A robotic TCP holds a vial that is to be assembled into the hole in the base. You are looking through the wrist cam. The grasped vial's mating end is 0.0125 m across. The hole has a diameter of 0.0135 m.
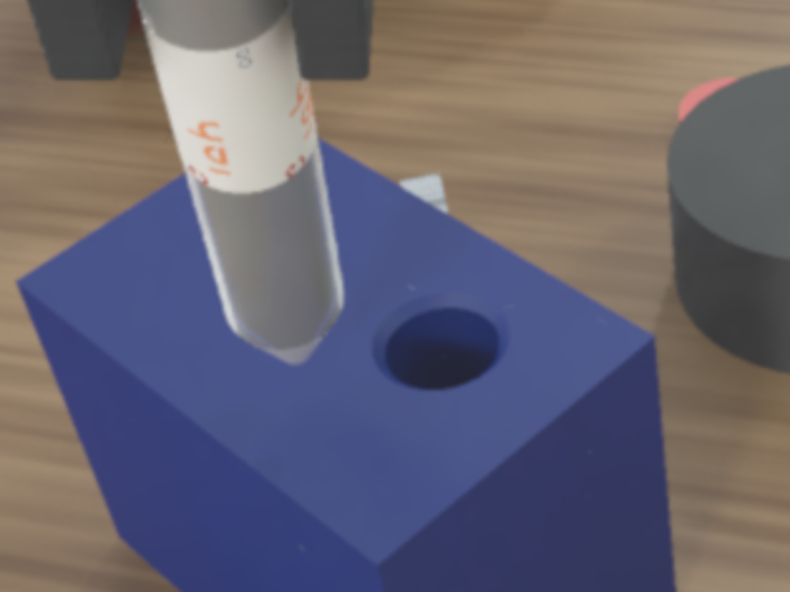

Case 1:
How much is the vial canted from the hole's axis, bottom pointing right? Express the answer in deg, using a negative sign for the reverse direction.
-2
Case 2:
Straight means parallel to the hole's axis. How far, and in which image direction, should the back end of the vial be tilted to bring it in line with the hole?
2° to the left
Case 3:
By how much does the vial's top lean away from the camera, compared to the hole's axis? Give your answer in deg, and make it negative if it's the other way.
-16
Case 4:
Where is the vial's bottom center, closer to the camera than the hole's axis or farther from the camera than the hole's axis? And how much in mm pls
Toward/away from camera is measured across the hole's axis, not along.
3 mm closer
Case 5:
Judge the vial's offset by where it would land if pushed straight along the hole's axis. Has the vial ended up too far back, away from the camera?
No
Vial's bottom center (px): [296, 352]
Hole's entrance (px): [440, 340]
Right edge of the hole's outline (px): [497, 326]
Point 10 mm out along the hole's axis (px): [428, 276]
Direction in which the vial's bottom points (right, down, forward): [0.01, 0.55, 0.84]
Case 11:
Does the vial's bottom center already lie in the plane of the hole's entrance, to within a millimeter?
No
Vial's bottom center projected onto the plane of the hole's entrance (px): [307, 391]
